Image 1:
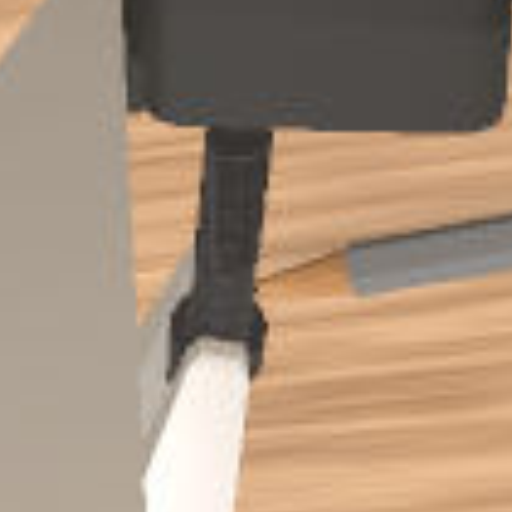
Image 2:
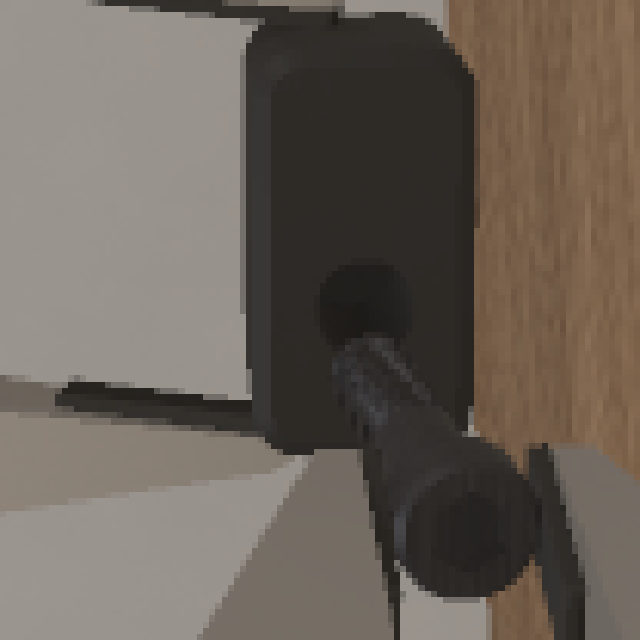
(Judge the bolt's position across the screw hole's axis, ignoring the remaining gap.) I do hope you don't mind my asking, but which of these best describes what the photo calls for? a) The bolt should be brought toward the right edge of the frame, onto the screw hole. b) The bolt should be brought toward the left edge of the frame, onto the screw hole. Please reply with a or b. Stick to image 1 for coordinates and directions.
a
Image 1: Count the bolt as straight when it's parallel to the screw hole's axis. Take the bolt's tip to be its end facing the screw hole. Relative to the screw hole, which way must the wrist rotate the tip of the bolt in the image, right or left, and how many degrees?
Left, 4 degrees
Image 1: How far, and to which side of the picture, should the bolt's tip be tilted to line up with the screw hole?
4° to the left
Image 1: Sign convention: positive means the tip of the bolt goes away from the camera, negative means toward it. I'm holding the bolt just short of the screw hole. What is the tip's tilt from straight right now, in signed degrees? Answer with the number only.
-7
